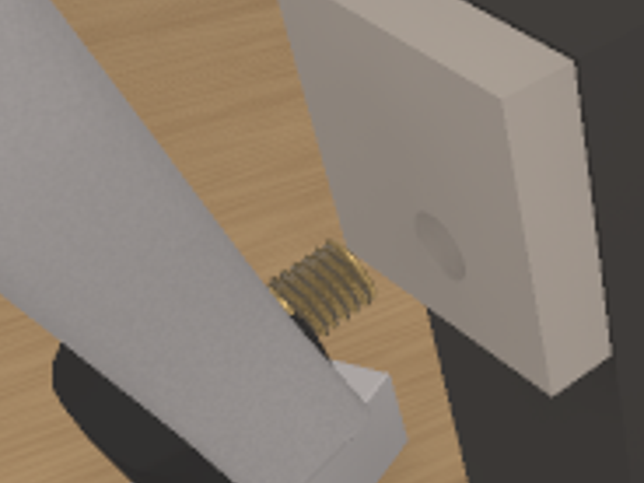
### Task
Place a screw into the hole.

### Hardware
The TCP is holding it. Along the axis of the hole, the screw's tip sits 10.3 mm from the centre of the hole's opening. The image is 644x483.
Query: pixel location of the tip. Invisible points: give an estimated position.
[353, 269]
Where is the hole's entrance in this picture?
[439, 247]
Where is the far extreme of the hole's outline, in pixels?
[425, 254]
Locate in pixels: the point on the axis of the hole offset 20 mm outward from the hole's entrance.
[305, 324]
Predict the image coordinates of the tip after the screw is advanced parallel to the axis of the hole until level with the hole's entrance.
[419, 231]
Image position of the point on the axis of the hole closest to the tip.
[373, 285]
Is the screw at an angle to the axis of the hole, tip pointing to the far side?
No
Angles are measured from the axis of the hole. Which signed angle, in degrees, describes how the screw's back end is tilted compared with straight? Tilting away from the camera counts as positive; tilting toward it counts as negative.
+6°
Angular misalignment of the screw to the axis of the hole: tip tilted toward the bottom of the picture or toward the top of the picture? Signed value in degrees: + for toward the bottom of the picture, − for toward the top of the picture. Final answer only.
-5
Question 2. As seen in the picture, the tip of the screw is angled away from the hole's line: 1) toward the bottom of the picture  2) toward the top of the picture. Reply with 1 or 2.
2
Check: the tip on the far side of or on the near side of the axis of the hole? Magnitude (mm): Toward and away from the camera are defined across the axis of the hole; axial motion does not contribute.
2.7 mm to the far side
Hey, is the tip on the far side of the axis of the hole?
Yes
